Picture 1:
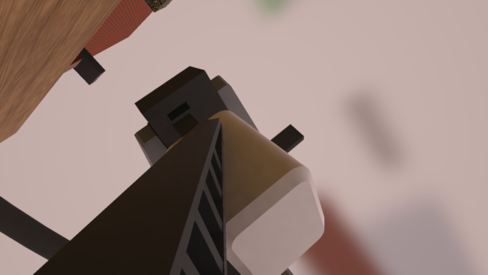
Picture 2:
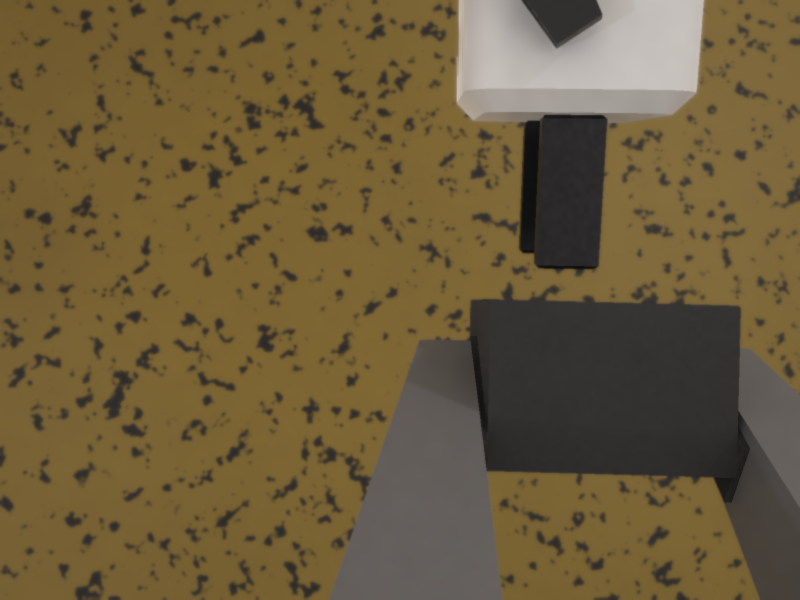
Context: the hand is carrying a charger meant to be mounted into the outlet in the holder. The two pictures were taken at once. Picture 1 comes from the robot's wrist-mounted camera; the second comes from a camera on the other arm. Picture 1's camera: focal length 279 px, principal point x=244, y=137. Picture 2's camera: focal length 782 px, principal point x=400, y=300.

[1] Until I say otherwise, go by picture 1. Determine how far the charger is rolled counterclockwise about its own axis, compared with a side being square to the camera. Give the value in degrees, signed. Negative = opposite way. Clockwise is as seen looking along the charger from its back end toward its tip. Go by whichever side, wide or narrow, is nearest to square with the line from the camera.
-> -7

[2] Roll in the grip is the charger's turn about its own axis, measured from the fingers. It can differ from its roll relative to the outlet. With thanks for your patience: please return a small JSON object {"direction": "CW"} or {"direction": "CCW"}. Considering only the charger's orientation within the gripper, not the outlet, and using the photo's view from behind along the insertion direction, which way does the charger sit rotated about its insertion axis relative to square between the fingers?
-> {"direction": "CCW"}

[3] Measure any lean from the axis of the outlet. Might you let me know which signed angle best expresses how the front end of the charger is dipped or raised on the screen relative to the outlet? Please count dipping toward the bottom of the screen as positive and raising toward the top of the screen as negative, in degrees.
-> -9°

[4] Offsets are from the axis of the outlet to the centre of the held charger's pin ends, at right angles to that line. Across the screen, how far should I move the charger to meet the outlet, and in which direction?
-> 0.9 mm to the right

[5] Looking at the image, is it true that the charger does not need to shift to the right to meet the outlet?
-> No

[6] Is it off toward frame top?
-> No

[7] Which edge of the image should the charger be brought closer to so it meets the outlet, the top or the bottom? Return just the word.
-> top

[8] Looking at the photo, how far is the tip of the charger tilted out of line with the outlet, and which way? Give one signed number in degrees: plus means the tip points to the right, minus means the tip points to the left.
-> -5°
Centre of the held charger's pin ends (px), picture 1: x=191, y=134
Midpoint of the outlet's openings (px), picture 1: x=189, y=126
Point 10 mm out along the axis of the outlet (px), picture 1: x=199, y=135
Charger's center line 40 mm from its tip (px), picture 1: x=263, y=214
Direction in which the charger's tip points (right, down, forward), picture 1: [-0.52, -0.43, 0.74]
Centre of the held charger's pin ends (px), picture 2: x=555, y=260
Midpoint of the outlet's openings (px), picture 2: x=566, y=301
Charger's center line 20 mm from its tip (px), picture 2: x=564, y=71
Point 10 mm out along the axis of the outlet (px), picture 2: x=568, y=211
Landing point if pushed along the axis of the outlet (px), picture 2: x=554, y=301
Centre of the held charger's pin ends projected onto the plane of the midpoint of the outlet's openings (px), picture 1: x=187, y=130

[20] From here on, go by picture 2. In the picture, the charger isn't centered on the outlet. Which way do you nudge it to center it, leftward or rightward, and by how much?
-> Rightward, 1.3 mm

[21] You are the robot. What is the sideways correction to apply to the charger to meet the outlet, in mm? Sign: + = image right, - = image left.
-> +1.3 mm
